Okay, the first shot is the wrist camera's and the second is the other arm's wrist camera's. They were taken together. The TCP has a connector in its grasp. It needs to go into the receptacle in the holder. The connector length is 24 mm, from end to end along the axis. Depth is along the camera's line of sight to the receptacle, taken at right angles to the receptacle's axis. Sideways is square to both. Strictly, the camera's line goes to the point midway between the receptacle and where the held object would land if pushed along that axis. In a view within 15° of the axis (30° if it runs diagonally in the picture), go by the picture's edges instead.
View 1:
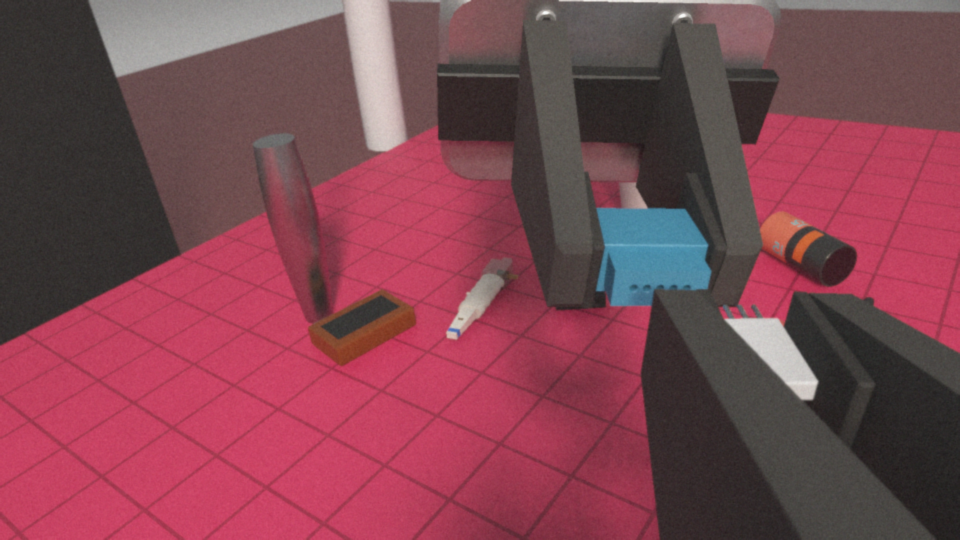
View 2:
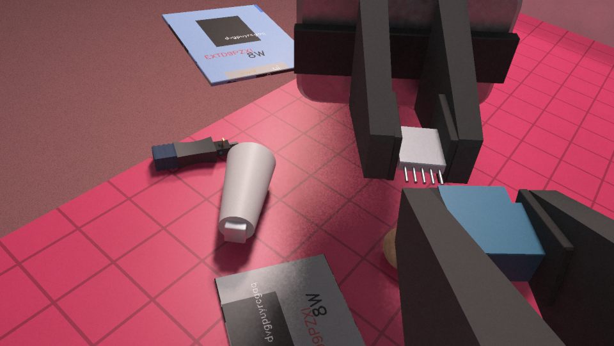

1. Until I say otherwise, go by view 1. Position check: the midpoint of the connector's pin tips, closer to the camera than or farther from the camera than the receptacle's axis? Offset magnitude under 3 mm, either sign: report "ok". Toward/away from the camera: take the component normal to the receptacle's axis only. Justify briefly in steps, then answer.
View 1: tip at (725, 306), receptacle at (660, 288)
View 2: tip at (424, 183), receptacle at (467, 196)
Let g be the gap along the axis, d the offset away from view 1's camera, and s the offset to the right in view 1
s ≈ 8.9 mm
In view 1 it looks 7.8 mm out along the axis: 0.58 g + 0.81 d - 0.05 s = 7.8
In view 2 it looks 6.9 mm out along the axis: 0.75 g - 0.34 d + 0.57 s = 6.9
Solving: g = 5.3 mm, d = 6.4 mm
Answer: Farther
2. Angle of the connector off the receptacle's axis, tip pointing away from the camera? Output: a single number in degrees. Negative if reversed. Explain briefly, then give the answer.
Tip at (725, 306)
10 mm back along its center line: (742, 338)
If it were straight, that would be at (744, 339)
The difference has a component of 1.8 px closer to the camera
At about 4.48 px/mm, that's 1.8 / 4.48 = 0.4 mm
Its rear end leans asin(0.4 / 10) = 2° that way, so its tip points farther from the camera
Answer: 2
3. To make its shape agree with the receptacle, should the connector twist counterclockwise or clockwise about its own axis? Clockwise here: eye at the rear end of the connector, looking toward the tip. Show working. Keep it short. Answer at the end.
Across its tip, its midline runs from (694, 307) to (756, 306)
Matched to the receptacle, that would run from (695, 305) to (755, 307)
So it's rolled about 3° counterclockwise
Answer: Clockwise
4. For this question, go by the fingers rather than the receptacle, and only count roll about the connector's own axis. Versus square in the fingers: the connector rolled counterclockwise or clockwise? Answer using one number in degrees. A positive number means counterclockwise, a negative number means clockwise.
3
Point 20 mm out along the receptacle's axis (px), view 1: (690, 353)
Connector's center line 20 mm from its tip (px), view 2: (416, 139)
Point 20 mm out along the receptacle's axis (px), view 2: (451, 149)
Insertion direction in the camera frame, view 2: [-0.02, 0.68, -0.74]
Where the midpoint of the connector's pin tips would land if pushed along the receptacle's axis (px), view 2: (428, 196)
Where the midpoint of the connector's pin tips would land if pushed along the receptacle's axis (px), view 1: (716, 291)
